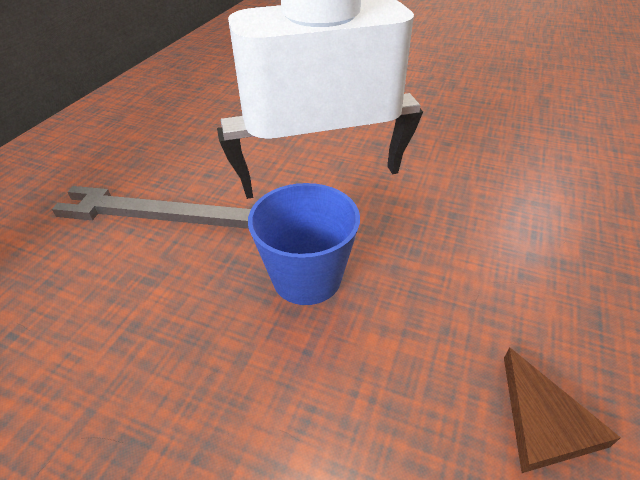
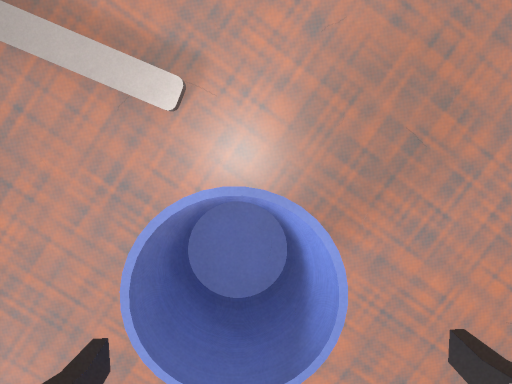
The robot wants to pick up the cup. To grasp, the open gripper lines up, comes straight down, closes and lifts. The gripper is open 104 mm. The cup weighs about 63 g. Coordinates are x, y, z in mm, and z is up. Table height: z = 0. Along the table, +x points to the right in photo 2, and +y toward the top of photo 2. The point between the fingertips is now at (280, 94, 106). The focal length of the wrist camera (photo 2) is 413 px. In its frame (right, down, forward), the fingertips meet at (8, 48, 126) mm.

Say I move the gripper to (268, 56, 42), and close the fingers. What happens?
It slips out as the fingers close.

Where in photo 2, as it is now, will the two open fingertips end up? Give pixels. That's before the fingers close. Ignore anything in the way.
(133, 359) and (353, 353)

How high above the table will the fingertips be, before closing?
42 mm
